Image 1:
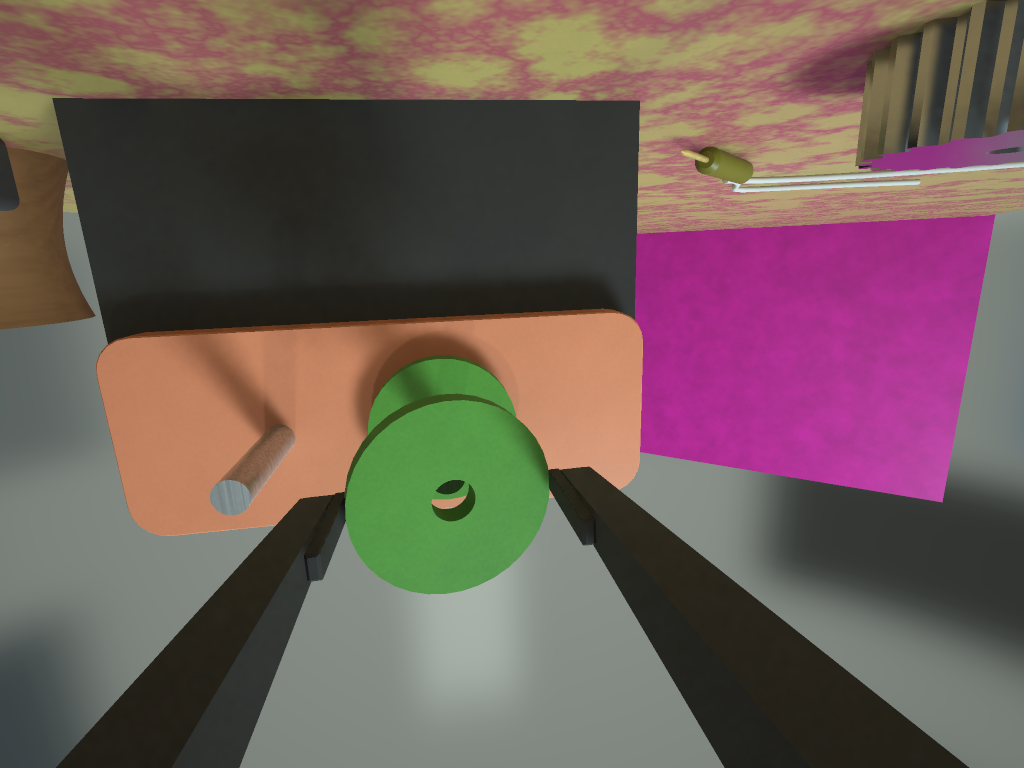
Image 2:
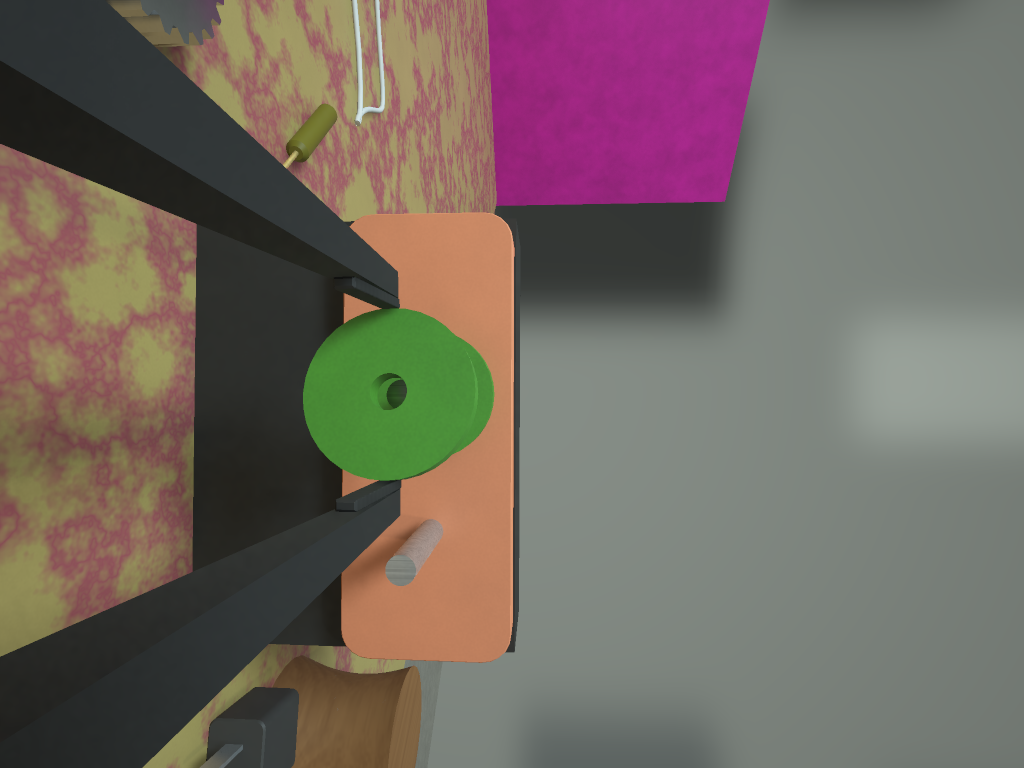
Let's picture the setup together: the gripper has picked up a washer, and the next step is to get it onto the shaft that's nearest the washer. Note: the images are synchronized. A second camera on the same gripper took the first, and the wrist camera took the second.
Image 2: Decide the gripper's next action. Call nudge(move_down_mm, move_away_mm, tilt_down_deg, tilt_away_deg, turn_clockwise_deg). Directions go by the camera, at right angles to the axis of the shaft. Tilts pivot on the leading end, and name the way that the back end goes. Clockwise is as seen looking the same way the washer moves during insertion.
nudge(0.0, -0.1, 10, 0, 0)

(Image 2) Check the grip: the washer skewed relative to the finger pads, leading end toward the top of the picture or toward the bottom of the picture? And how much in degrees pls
Down, 10°

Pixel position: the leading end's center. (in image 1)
[448, 489]

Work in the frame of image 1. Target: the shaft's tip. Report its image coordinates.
[447, 477]

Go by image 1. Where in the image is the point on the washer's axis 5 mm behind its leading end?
[453, 499]

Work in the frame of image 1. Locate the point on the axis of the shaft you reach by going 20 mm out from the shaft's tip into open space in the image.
[450, 524]

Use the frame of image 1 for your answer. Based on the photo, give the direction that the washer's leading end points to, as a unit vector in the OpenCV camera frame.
[-0.32, -0.22, 0.92]

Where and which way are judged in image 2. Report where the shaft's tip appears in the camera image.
[401, 395]

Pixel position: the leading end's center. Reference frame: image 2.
[395, 395]

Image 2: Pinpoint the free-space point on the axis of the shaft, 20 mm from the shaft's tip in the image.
[376, 395]

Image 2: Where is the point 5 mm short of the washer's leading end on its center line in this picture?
[388, 391]

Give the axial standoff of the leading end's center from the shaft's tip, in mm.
5.7 mm

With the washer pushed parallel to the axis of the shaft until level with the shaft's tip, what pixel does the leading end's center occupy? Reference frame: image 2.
[401, 395]

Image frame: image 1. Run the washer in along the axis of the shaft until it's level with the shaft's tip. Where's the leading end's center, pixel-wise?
[447, 477]

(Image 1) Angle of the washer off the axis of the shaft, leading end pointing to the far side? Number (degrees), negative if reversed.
0
